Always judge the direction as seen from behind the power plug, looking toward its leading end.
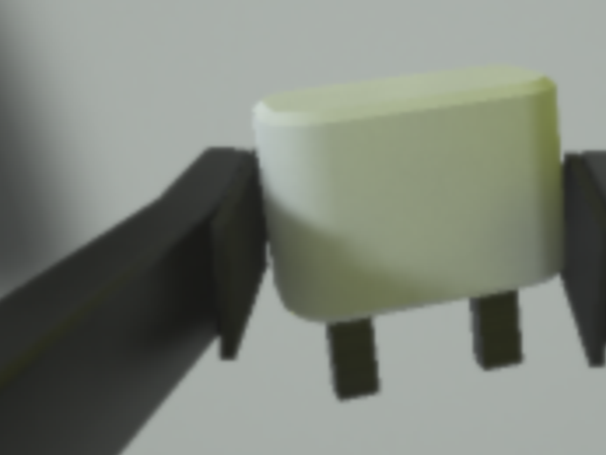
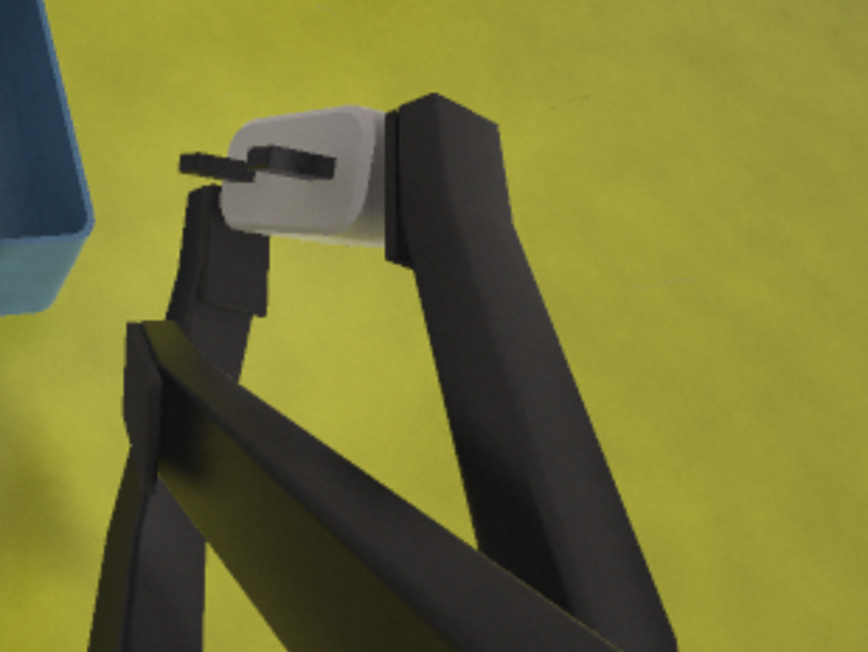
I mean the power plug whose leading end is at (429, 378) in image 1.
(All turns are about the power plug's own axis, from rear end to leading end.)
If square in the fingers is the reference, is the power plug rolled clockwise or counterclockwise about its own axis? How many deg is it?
17° counterclockwise

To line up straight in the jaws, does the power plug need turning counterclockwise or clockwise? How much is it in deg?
17° clockwise
